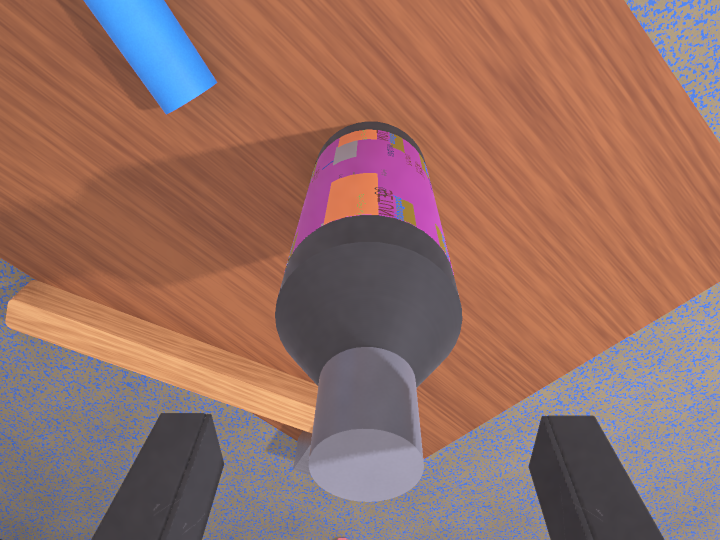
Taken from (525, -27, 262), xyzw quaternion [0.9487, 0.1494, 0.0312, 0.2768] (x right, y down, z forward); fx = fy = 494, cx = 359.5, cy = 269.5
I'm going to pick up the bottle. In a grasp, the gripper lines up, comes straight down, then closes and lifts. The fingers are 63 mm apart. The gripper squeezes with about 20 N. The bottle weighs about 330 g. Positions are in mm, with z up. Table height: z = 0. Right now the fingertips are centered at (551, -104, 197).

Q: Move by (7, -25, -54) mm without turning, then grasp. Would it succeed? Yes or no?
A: Yes

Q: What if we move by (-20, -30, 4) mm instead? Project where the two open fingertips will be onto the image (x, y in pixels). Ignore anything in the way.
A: (105, 518) and (390, 522)

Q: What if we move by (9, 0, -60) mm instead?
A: (300, 285) and (508, 284)

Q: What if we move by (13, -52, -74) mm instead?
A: (282, 372) and (446, 372)

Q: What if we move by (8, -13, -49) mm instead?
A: (282, 338) and (492, 338)
